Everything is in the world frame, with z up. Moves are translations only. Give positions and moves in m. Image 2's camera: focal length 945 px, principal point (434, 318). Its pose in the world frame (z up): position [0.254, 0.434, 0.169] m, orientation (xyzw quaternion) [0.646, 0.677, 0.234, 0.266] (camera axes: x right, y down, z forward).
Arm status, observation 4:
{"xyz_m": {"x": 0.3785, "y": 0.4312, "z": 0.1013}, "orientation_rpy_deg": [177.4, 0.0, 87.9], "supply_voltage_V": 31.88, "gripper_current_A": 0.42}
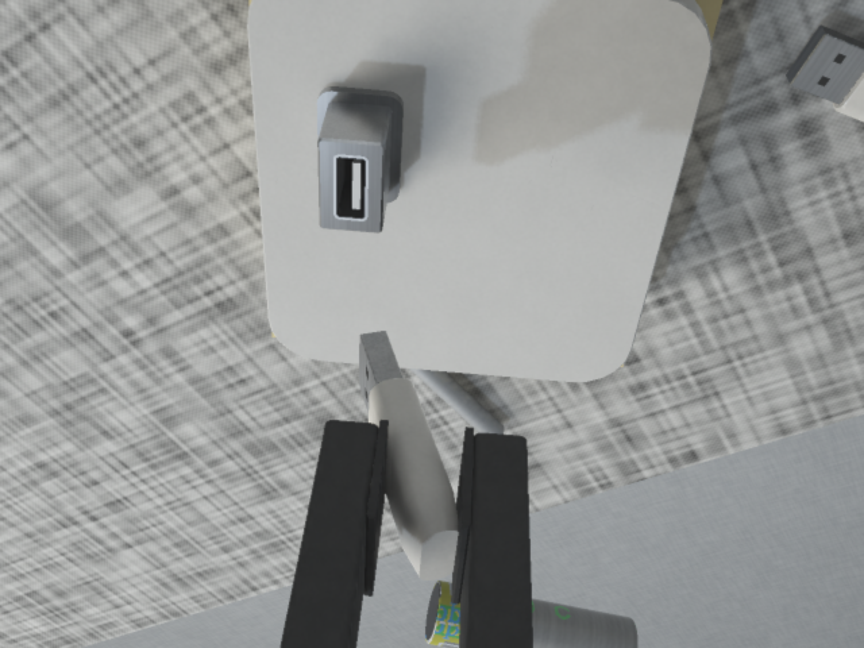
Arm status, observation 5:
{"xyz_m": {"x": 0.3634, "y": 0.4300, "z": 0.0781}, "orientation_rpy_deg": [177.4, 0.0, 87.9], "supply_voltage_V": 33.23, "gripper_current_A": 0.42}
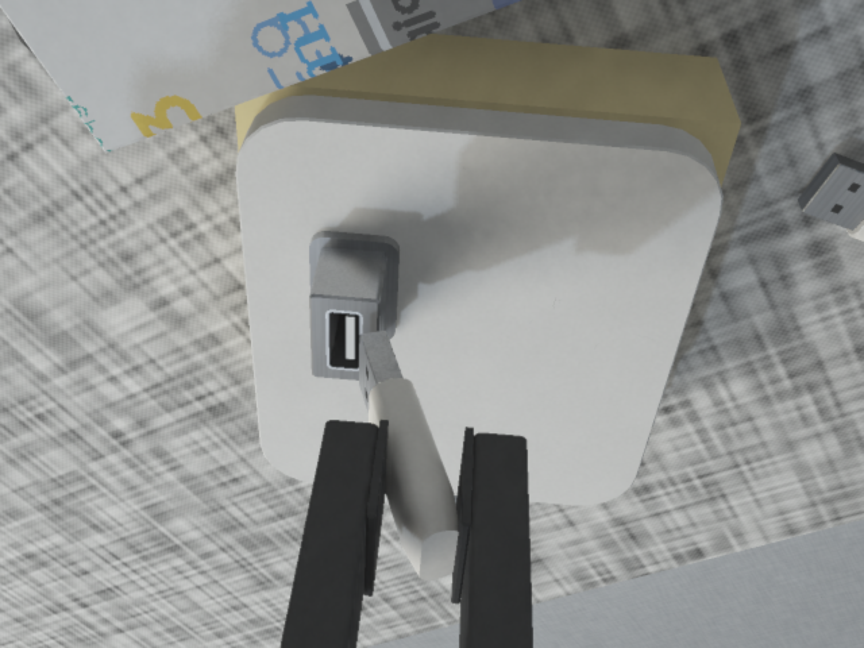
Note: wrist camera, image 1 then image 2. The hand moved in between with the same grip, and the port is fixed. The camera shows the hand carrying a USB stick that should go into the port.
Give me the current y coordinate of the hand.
0.4300
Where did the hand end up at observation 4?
{"x": 0.3785, "y": 0.4312, "z": 0.1013}
